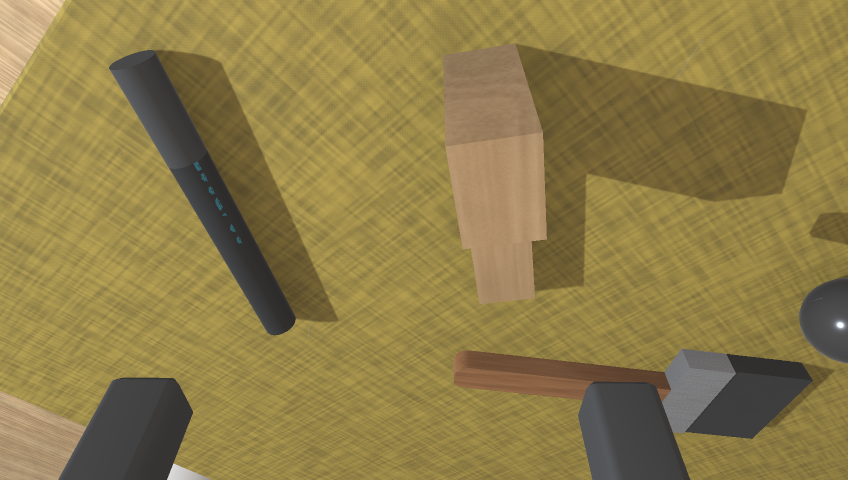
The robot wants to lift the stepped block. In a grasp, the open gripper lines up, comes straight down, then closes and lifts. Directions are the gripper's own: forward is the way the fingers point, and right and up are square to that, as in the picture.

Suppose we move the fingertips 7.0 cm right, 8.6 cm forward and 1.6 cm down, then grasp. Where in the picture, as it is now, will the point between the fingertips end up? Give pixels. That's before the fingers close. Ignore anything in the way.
(612, 205)

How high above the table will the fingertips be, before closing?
4.3 cm

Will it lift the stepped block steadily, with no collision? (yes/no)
no

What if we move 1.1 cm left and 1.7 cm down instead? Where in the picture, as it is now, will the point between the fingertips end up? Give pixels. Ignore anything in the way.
(340, 439)

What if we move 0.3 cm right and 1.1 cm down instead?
(400, 425)

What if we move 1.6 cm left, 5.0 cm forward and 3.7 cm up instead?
(320, 107)
